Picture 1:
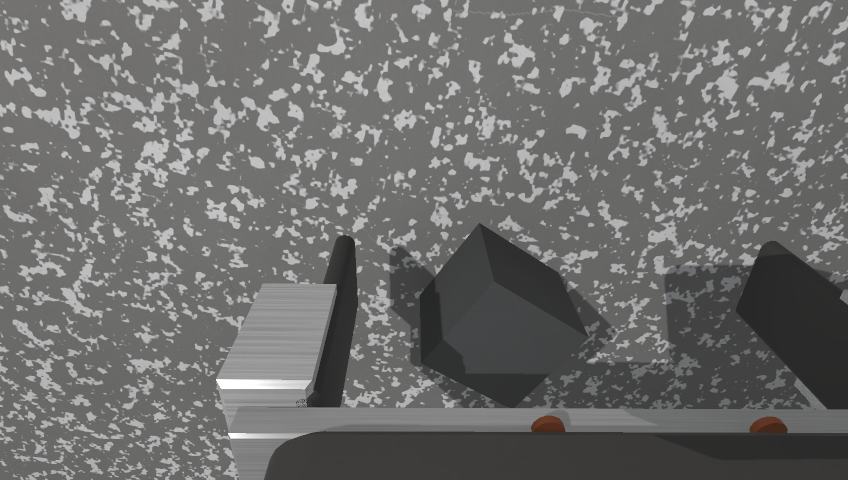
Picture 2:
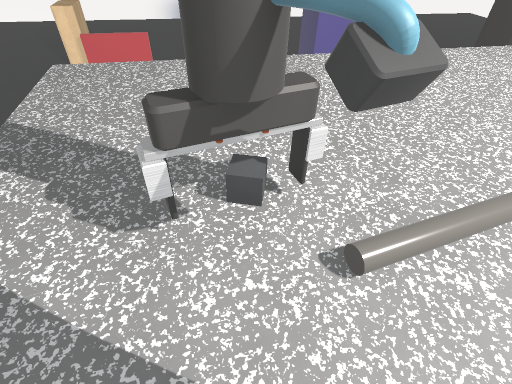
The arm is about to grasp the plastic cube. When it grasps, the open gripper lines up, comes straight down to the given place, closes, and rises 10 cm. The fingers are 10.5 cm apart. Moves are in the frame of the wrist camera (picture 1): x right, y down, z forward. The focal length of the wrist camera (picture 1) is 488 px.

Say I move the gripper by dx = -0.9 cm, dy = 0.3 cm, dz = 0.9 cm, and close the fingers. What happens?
It's held firmly, and lifts cleanly.

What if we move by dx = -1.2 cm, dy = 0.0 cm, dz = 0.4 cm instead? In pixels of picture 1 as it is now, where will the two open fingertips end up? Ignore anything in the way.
(314, 271) and (690, 275)
